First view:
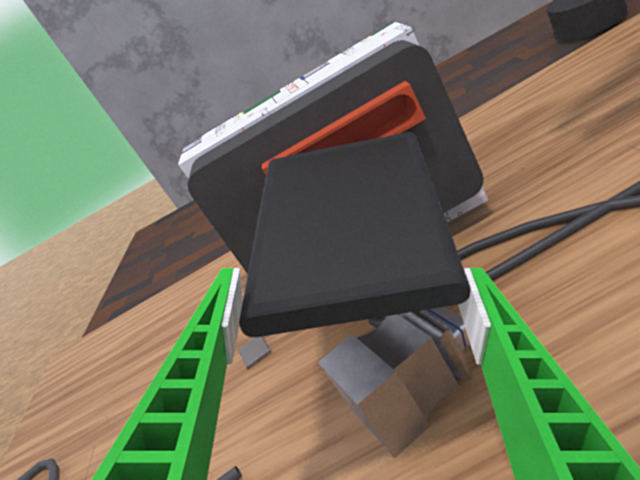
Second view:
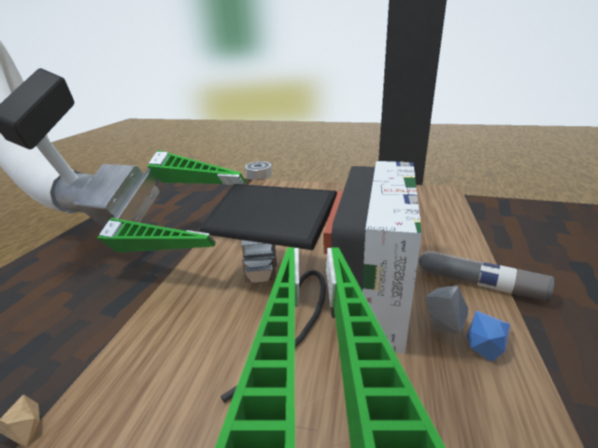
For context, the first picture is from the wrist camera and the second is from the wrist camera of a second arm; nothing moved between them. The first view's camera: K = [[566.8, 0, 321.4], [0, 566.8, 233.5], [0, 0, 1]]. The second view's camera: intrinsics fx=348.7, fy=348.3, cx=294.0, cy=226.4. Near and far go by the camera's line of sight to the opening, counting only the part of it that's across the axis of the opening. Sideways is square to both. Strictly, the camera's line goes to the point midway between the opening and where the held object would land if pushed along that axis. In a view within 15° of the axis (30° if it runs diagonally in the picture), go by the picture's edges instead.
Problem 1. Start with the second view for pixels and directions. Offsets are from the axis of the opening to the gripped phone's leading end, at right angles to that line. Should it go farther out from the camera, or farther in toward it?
Farther in toward the camera, 3.8 mm.
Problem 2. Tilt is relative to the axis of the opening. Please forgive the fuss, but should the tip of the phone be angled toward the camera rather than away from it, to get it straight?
No
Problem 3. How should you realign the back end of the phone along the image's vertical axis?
Tilt it down
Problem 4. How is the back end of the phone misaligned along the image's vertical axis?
Tilted up
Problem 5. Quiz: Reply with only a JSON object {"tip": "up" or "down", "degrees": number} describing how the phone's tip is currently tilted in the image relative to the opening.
{"tip": "down", "degrees": 2}
